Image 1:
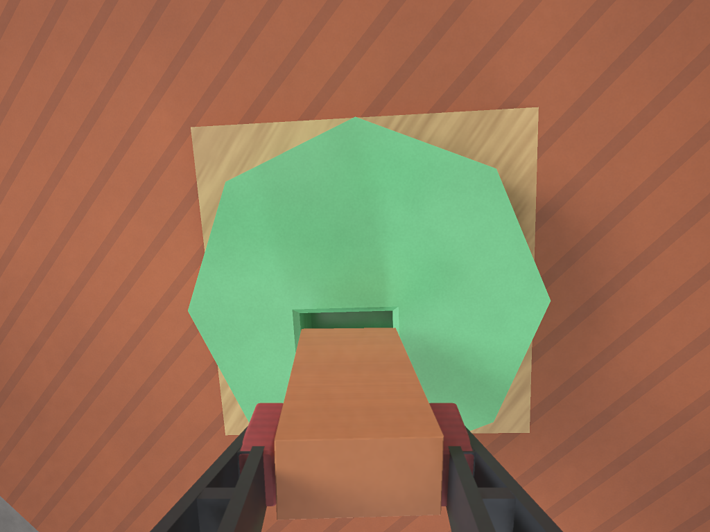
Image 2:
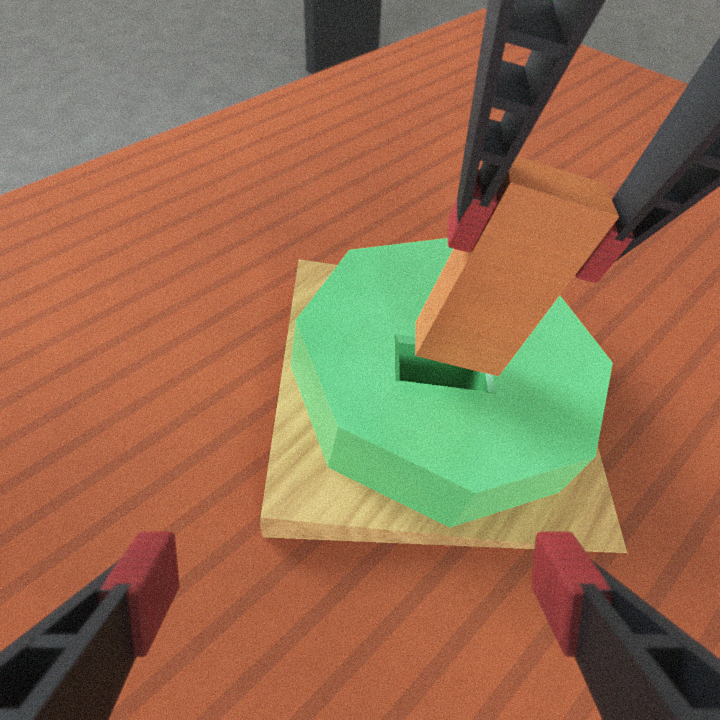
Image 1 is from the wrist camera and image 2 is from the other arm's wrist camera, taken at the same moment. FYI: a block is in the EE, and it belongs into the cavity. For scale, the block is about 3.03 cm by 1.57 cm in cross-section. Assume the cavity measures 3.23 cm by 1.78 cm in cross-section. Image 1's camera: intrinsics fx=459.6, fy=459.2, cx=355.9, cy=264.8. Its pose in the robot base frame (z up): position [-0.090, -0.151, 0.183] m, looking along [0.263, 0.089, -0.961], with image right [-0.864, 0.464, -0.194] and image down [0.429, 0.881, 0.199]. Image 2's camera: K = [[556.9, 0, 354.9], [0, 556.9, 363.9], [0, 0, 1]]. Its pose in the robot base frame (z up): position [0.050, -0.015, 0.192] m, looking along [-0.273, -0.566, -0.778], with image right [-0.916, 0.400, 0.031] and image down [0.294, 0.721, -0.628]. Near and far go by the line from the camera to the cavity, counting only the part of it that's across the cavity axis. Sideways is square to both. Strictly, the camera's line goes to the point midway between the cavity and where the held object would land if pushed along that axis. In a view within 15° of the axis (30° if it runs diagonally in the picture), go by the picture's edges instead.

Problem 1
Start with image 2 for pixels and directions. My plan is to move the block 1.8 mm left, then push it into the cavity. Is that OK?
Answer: No. Tilt the block's rear end 5° left and 4° towards the camera, pivoting on its tip. Twist it 3° counterclockwise, as seen from its rear end. Then make that move, and push it straight in.
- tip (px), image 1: (348, 351)
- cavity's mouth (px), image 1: (346, 338)
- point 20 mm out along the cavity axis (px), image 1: (340, 361)
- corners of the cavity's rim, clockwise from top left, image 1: (298, 314), (392, 312), (394, 361), (302, 363)
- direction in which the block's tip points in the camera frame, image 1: [-0.05, -0.16, 0.99]
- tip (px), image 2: (456, 349)
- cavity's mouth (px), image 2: (444, 363)
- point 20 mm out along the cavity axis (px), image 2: (461, 326)
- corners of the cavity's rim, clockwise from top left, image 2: (400, 339), (484, 350), (489, 388), (400, 377)
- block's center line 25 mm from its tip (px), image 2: (488, 298)
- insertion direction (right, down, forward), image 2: [-0.16, 0.62, 0.77]
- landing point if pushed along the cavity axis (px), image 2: (448, 366)
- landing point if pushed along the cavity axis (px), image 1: (351, 341)

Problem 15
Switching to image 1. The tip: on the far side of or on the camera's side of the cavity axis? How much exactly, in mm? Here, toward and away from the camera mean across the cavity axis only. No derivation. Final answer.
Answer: far side, 0.6 mm

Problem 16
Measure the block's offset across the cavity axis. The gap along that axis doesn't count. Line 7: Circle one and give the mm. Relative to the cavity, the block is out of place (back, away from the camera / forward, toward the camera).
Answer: Back, away from the camera, 0.6 mm
